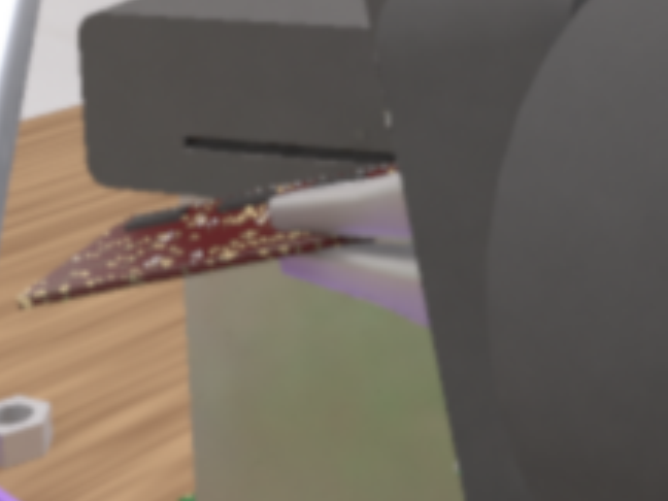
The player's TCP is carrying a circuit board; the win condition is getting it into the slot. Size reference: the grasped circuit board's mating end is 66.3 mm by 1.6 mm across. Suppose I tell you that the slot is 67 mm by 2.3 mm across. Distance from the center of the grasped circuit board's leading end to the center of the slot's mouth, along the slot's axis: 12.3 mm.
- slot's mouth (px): (361, 157)
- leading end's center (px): (332, 180)
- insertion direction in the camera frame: [0.31, -0.17, 0.94]
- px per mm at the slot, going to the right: 5.6
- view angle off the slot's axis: 28°
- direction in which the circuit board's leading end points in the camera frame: [0.01, 0.00, 1.00]
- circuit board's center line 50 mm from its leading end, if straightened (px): (180, 302)
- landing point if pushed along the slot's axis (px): (360, 157)
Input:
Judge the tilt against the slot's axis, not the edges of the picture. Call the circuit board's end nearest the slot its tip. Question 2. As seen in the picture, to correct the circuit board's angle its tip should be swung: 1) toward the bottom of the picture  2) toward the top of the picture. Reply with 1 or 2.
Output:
2
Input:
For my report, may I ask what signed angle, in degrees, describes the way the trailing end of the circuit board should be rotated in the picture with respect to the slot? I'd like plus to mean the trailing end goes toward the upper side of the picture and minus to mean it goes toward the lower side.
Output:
-11°
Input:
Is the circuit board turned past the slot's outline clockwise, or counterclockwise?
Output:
counterclockwise
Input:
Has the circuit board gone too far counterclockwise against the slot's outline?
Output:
Yes
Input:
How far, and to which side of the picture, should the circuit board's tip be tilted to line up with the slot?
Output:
17° to the right
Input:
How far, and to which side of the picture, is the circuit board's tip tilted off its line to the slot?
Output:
17° to the left
